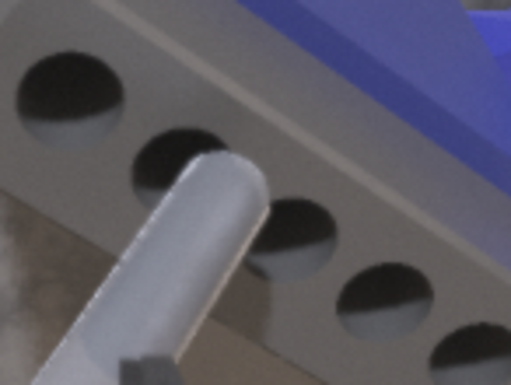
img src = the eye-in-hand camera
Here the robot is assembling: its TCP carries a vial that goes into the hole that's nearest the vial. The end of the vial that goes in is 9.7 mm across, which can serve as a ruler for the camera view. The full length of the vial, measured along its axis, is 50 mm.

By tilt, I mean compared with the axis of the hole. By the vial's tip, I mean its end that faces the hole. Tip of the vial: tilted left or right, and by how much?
Right by 26°

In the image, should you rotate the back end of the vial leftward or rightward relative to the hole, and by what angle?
Rightward, 26°

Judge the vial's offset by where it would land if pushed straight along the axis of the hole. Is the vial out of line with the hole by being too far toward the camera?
Yes

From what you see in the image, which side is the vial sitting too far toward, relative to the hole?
The right

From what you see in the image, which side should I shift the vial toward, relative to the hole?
The left
